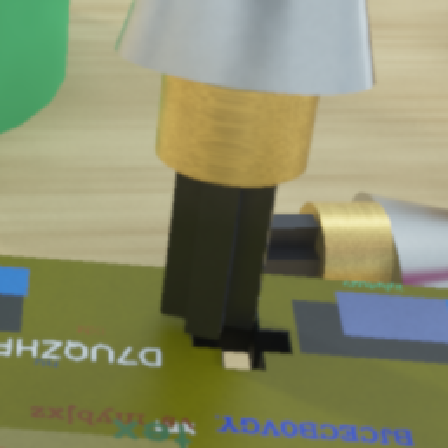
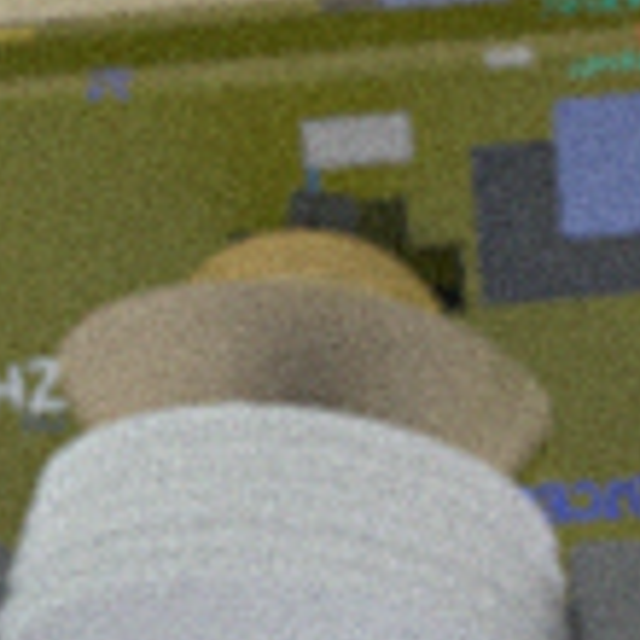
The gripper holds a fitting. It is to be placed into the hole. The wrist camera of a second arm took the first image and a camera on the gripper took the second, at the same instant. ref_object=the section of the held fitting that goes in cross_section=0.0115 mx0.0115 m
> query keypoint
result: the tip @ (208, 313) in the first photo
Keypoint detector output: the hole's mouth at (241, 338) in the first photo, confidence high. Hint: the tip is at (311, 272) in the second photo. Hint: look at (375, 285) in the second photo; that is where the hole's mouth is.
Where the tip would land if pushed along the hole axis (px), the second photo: (311, 264)
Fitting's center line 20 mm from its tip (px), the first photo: (229, 166)
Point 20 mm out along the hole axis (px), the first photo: (268, 197)

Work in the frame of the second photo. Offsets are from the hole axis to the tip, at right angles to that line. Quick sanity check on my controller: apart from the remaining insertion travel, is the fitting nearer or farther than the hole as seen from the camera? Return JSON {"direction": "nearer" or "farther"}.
{"direction": "nearer"}

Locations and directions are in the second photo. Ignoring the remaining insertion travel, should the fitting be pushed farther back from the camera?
Yes.
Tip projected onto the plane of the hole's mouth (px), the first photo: (206, 327)
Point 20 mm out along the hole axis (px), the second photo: (385, 377)

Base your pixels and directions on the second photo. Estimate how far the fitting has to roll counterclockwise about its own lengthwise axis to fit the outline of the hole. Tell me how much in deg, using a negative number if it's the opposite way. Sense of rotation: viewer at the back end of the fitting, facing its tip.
12.8

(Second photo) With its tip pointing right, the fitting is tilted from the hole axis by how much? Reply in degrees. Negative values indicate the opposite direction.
1.2

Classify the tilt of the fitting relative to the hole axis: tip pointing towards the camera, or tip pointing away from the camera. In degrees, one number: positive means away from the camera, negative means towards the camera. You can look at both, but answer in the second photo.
3.4

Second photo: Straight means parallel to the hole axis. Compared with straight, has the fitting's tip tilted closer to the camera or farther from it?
Farther from the camera.

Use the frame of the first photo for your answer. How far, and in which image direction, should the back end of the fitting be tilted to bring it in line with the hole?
1.7° to the right
